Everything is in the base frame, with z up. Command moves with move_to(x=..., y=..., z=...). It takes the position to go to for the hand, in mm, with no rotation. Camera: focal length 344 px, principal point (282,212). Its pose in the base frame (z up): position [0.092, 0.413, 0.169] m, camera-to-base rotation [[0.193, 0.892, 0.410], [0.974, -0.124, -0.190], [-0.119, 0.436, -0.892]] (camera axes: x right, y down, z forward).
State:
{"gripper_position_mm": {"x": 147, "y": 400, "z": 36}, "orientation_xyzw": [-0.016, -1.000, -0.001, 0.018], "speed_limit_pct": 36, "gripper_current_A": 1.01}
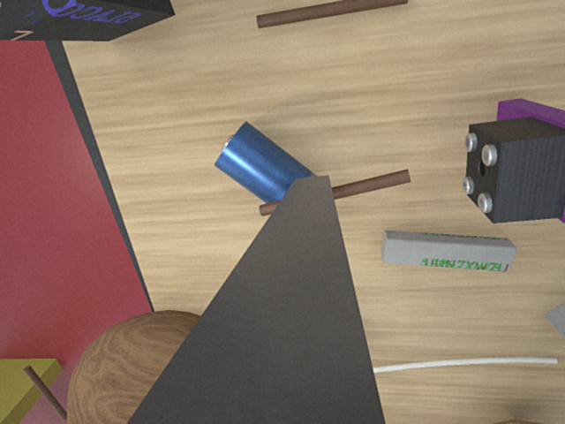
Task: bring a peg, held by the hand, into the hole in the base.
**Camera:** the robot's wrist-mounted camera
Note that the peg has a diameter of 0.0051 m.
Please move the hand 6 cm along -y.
move_to(x=147, y=340, z=36)
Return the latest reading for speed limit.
36%
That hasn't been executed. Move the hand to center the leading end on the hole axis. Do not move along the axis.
move_to(x=148, y=400, z=34)
